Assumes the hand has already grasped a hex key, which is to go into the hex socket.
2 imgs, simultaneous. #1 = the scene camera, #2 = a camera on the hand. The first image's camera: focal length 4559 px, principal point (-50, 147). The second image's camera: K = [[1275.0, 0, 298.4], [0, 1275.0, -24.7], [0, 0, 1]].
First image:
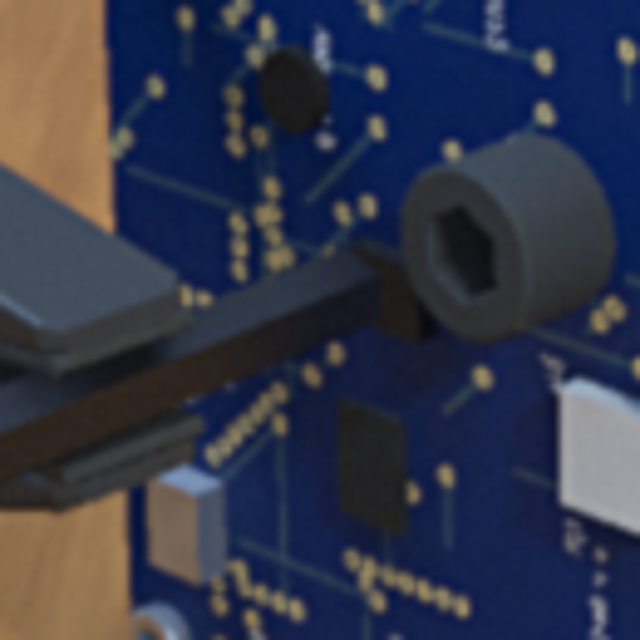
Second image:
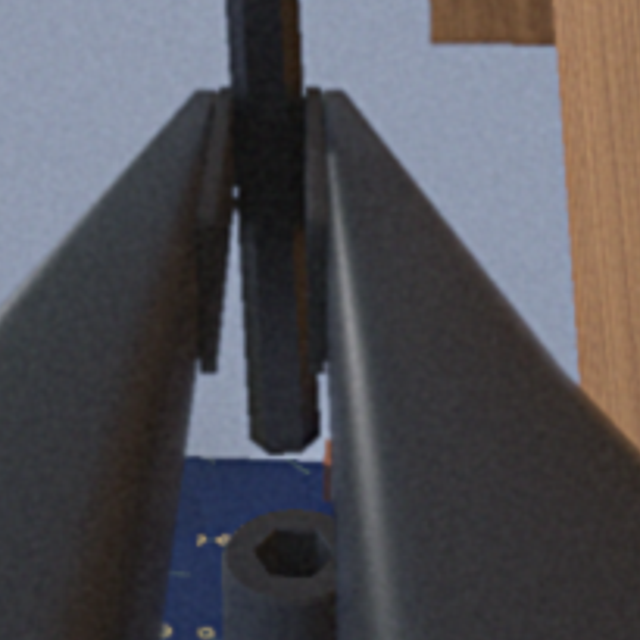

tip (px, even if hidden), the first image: (351, 289)
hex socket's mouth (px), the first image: (461, 254)
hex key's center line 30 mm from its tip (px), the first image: (79, 403)
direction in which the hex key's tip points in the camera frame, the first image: [0.69, -0.24, 0.69]
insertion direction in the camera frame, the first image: [0.77, -0.26, 0.58]
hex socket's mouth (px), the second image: (294, 552)
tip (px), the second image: (285, 442)
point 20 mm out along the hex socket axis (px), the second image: (291, 360)
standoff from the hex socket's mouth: 12 mm
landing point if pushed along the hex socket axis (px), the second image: (287, 551)
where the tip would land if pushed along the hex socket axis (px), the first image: (462, 246)
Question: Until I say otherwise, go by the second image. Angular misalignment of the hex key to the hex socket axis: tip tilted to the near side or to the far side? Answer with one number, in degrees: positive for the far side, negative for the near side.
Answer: -7.6
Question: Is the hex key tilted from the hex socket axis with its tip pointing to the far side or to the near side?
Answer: near side
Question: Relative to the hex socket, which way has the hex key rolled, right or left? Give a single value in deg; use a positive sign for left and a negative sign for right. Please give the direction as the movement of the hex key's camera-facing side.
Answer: -4.2
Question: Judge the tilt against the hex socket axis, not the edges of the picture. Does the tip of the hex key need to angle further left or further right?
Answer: Further left
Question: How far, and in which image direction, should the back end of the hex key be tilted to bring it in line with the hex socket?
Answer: 2.1° to the right
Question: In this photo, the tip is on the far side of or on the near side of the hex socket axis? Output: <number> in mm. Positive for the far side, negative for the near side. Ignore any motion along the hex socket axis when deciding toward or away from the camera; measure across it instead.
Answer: 0
